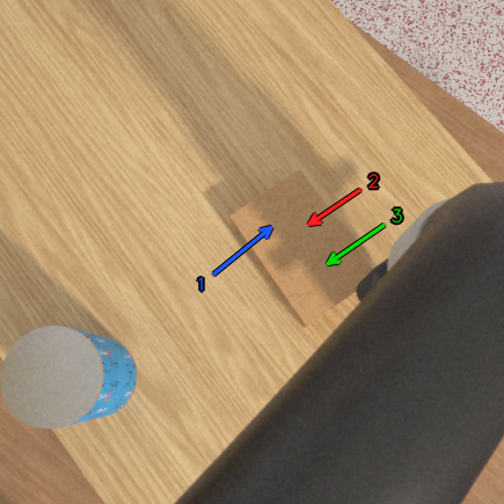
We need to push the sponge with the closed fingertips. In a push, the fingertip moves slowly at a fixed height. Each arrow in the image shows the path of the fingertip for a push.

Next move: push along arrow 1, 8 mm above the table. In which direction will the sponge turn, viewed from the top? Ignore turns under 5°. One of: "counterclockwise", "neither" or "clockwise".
clockwise
